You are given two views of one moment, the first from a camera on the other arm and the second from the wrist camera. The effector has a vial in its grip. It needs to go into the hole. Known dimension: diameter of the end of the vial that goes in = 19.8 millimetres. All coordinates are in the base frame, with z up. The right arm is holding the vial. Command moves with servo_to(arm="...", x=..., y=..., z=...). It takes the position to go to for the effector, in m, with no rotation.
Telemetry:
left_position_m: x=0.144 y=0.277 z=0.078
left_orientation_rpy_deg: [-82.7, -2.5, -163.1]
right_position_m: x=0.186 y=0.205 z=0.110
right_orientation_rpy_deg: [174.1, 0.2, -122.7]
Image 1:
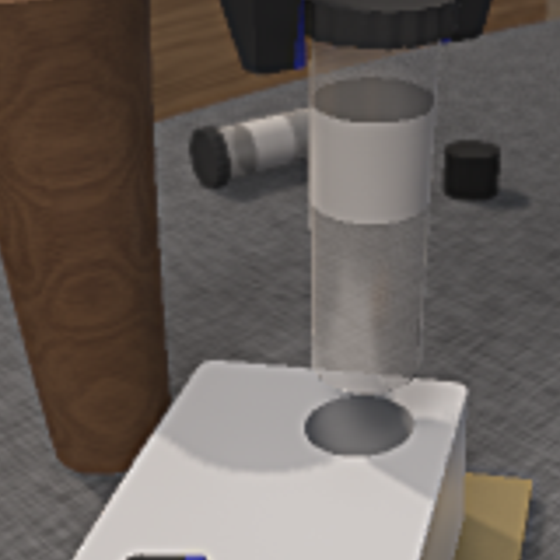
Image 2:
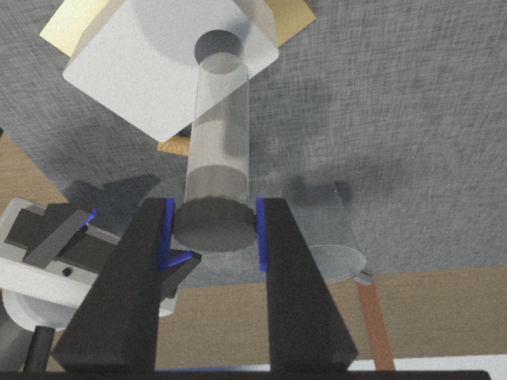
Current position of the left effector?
x=0.144 y=0.277 z=0.078

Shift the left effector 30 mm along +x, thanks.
servo_to(arm="left", x=0.174, y=0.277, z=0.078)
